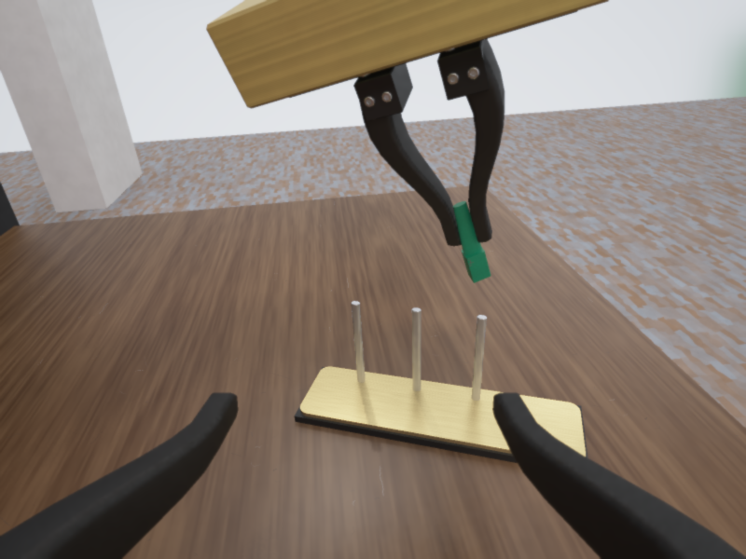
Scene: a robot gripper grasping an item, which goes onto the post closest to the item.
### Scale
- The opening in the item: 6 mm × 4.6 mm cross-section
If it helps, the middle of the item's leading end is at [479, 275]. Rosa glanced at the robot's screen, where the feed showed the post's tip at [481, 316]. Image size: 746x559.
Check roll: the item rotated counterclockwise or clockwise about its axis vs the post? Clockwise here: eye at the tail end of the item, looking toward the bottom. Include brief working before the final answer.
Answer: Across its bottom, its midline runs from [470, 279] to [488, 271]
Matched to the post, that would run from [470, 276] to [489, 274]
So it's rolled about 26° counterclockwise
Final answer: Counterclockwise
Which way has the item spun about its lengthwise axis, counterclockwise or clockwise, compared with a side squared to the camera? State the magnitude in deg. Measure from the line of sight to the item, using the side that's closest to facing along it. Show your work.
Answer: Across its bottom, its midline runs from [470, 279] to [488, 271]
Square to the camera, that would run from [470, 277] to [489, 272]
So it's rolled about 12° counterclockwise
Final answer: Counterclockwise, 12 degrees
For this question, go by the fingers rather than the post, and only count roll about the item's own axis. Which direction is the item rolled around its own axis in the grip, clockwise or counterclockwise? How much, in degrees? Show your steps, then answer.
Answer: Across its bottom, its midline runs from [470, 279] to [488, 271]
Square in the fingers, that would run from [470, 276] to [489, 274]
So it's rolled about 26° counterclockwise
Final answer: Counterclockwise, 26 degrees
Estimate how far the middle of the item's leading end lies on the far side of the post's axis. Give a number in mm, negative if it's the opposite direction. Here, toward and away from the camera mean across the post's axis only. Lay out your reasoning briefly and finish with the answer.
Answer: Bottom at [479, 275], post at [481, 316]
Gap along the axis ≈ 26.9 mm
Pushed straight on, it lands at [476, 315]
Its miss has a component of 1.1 px away from the camera
Scale that way ≈ 0.93 px/mm
Offset = 1.1 / 0.93 = 1.2 mm
Final answer: 1.2
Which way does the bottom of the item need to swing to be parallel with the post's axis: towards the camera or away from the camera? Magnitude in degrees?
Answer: Towards, 14 degrees
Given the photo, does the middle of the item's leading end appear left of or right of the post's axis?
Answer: Left
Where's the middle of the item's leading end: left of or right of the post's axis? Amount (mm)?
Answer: Left, 3.0 mm
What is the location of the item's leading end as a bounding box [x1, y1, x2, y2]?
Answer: [468, 267, 491, 283]
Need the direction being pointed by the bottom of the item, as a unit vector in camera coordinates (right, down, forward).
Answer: [0.34, 0.73, 0.59]
